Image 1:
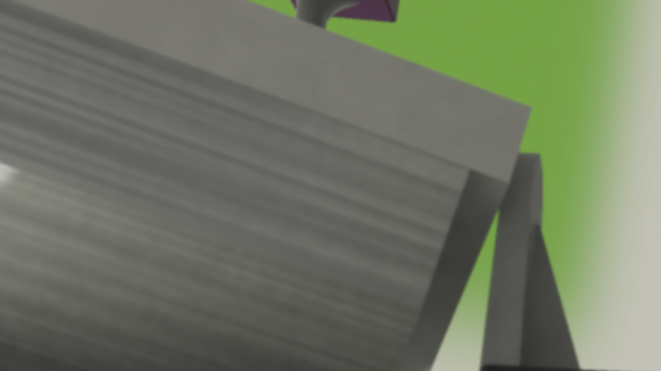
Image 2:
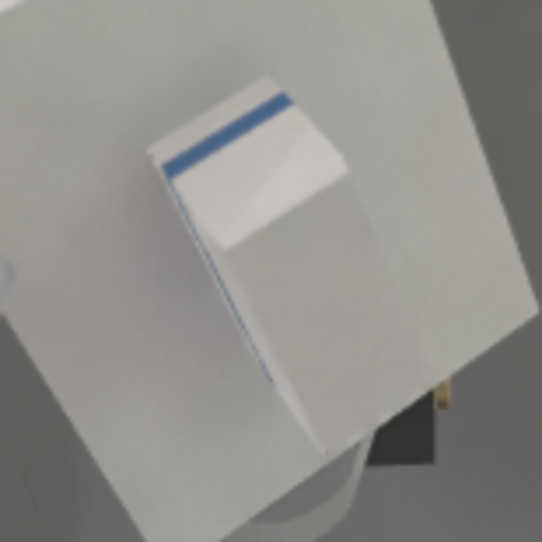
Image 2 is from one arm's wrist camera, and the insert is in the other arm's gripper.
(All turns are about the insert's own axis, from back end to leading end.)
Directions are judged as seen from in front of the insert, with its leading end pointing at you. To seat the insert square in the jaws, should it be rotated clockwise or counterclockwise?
Clockwise

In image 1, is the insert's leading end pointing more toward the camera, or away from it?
Away
